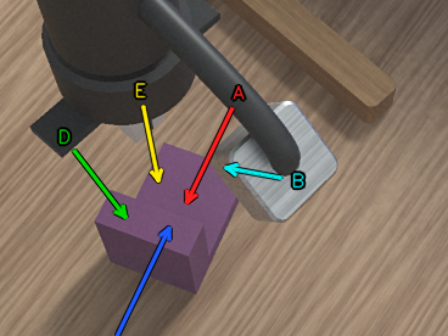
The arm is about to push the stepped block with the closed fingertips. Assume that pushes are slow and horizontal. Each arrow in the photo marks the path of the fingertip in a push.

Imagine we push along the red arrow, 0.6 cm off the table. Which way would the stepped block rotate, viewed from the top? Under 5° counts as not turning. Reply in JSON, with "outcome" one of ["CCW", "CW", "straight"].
{"outcome": "straight"}
